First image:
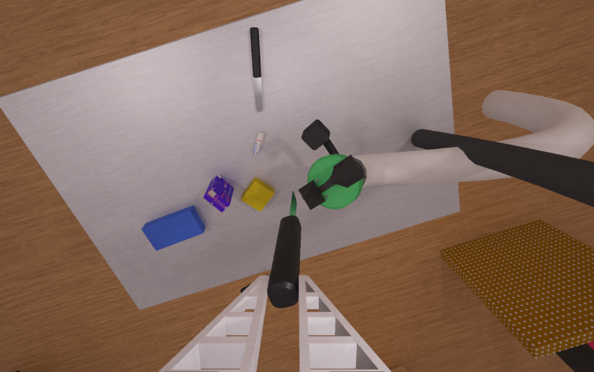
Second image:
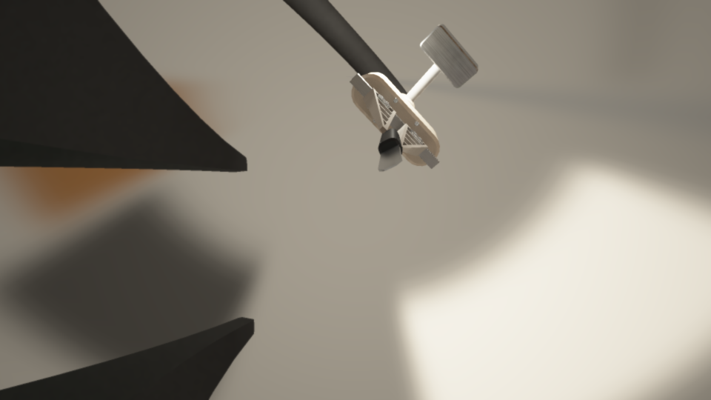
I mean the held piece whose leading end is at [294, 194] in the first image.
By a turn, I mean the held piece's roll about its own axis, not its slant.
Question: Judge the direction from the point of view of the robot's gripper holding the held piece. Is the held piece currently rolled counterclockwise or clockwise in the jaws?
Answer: Counterclockwise
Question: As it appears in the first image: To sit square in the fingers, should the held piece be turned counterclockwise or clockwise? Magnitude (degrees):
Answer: Clockwise, 18 degrees
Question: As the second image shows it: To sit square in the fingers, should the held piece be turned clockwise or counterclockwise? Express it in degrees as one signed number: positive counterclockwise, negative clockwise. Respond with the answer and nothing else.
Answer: 18
